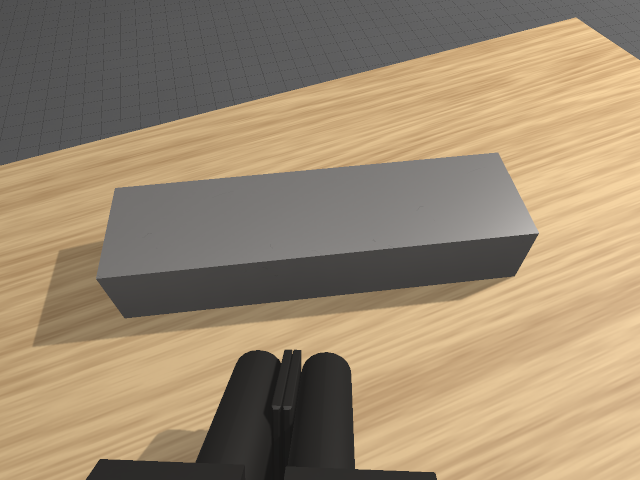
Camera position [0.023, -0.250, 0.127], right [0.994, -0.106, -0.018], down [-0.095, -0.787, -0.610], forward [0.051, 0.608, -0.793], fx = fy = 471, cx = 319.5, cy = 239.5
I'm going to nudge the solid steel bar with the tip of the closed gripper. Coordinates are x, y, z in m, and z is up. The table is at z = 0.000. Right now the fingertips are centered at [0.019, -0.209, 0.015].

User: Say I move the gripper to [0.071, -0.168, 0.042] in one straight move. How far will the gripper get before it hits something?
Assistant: All the way

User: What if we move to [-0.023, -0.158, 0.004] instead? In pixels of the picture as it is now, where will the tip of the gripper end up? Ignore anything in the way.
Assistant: [154, 261]

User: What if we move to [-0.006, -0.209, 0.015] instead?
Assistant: [189, 404]

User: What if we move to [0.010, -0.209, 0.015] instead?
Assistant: [259, 396]

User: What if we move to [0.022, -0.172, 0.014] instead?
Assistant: [295, 263]
